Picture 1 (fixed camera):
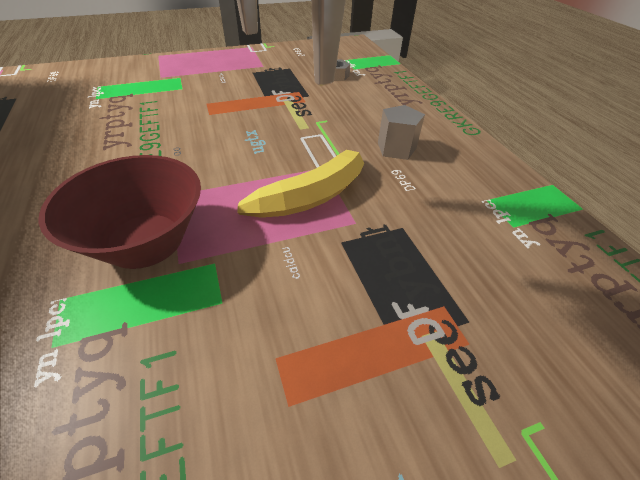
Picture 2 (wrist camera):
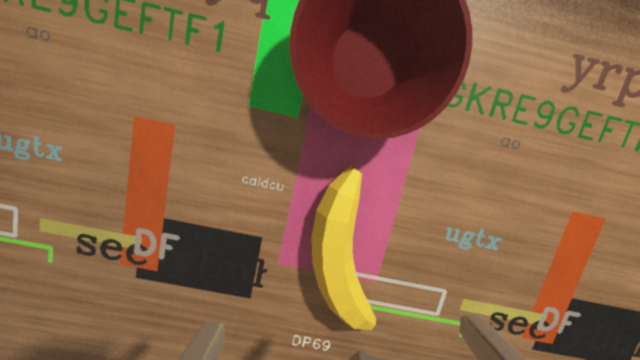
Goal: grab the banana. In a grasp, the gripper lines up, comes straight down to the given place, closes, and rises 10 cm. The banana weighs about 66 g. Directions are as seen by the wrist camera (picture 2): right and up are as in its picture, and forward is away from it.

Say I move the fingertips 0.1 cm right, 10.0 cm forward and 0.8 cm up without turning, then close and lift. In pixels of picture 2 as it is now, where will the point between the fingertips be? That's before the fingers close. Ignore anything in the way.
(333, 245)

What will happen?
The fingers miss it, and close on air.
